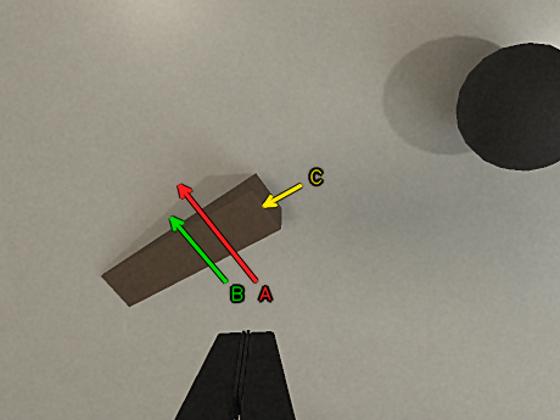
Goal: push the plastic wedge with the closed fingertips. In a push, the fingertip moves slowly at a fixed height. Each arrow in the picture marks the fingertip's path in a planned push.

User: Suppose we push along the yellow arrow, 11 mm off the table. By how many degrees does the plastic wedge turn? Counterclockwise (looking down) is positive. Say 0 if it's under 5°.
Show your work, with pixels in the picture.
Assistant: The push goes from (300, 185) to (264, 205).
In the picture, it goes mostly left.
The center of mass is at (208, 235).
The push's line passes through the center of mass.
Pushing left, through the center of mass, slides it with almost no turn.
Answer: 0
